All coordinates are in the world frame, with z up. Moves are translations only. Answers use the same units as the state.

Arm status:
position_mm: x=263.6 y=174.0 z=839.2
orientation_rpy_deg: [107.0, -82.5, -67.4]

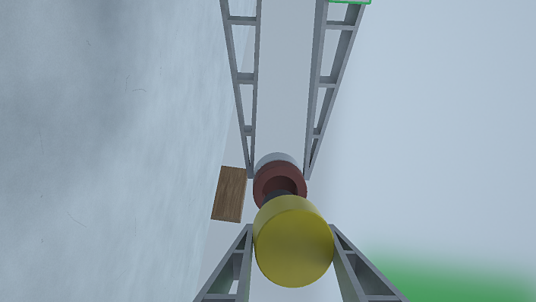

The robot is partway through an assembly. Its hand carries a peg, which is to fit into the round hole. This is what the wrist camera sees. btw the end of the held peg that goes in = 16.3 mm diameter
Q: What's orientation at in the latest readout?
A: [107.0, -82.5, -67.4]
